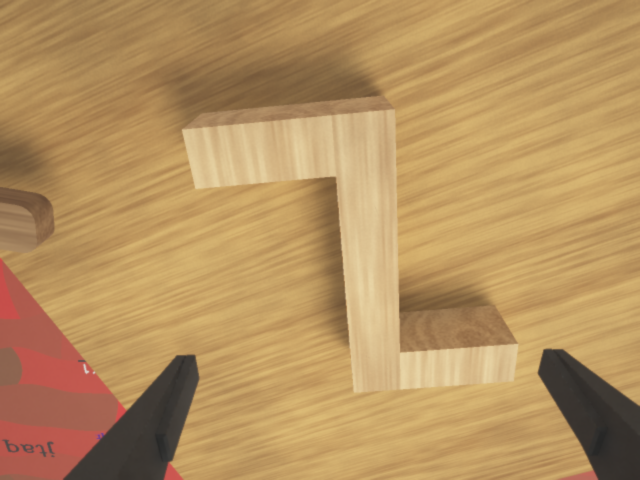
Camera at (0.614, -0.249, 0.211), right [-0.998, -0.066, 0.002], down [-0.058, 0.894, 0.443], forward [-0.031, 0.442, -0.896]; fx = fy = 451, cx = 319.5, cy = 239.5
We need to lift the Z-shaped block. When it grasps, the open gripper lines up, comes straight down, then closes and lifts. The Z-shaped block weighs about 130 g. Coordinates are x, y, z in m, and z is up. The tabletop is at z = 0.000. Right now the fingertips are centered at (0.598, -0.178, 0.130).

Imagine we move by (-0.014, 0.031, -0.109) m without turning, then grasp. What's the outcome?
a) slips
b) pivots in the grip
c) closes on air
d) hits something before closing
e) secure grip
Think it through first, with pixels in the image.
Open fingertips: (284, 259) and (449, 256)
Their height above the table: 0.021 m
Way in: clear.
The fingers overlap it by 0.013 m from their tips.
Width at the pads: 0.024 m
Once gripped, the pads press on it head-on.
Weight: about 130 g
Center of mass: (367, 255), 0.001 m horizontally from the middle of where it's gripped
The pads can hold that.
Answer: e

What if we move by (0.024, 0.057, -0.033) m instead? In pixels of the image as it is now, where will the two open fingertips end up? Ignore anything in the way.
(161, 421) and (385, 417)

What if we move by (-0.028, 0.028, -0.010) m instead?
(313, 424) and (595, 420)
